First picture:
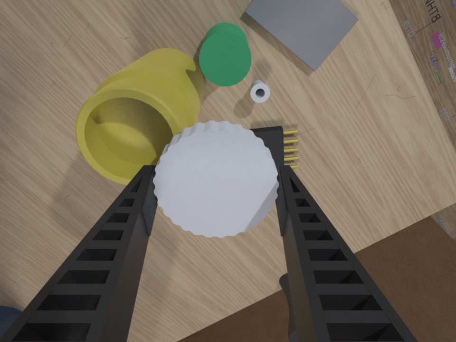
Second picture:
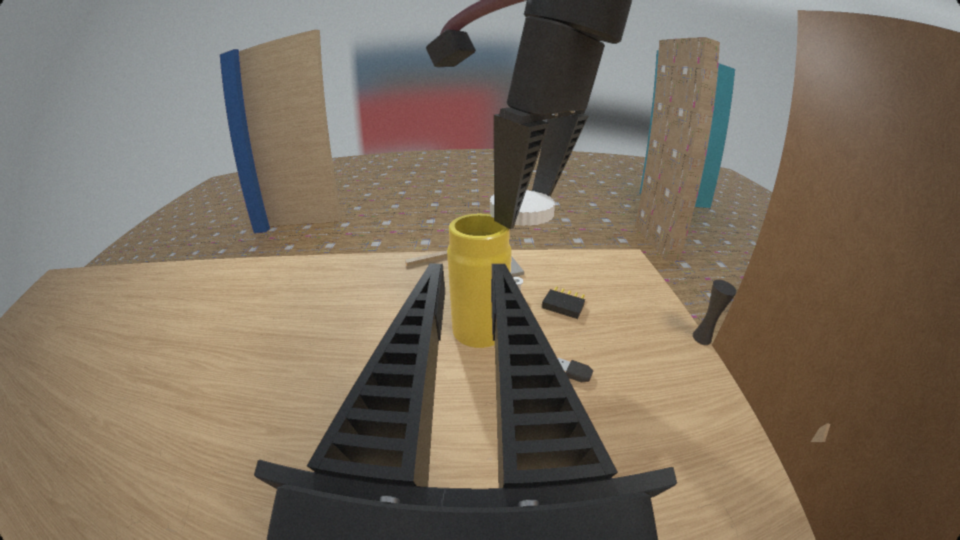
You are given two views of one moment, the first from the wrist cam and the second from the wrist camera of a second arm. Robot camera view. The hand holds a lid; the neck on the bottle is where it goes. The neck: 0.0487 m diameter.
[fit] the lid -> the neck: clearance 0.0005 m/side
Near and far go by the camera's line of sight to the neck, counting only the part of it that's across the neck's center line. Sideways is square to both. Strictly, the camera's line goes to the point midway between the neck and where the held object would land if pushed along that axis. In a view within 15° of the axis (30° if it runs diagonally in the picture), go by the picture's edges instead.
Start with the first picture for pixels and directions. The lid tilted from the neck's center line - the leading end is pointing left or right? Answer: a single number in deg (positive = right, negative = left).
0
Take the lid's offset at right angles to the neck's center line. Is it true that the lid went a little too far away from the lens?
Yes
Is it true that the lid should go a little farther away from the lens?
No
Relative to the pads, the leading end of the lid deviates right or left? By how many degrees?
1 degree left
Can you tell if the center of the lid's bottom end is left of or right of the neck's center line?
right
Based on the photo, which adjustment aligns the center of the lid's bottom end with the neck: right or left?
left
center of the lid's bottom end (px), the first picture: x=216, y=176
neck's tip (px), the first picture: x=129, y=141
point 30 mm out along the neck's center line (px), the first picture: x=107, y=173
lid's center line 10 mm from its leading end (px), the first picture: x=216, y=187
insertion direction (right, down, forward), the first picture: [-0.01, -0.47, 0.88]
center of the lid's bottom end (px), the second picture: x=521, y=212
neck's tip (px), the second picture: x=479, y=224
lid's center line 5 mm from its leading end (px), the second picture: x=522, y=207
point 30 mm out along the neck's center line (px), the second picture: x=479, y=189
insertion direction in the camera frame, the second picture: [0.00, 0.85, 0.53]
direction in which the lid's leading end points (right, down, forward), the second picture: [0.01, 0.85, 0.52]
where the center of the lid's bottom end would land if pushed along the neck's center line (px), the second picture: x=521, y=214
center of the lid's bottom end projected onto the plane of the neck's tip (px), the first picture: x=216, y=174
